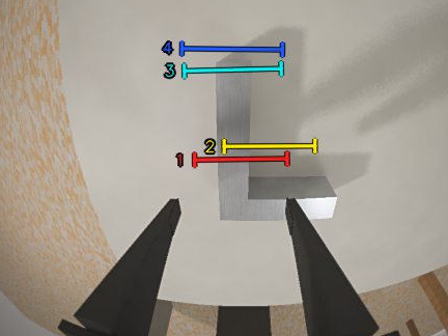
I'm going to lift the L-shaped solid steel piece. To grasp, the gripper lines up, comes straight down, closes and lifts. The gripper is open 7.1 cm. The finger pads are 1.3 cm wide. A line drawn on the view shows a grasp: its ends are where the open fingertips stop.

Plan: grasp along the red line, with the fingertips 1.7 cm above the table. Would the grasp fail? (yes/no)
no
